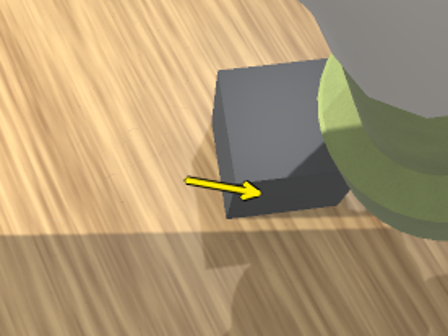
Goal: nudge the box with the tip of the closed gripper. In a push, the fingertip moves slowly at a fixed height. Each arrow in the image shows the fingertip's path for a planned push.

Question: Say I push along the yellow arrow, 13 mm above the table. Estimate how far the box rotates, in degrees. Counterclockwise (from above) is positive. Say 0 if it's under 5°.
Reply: 17
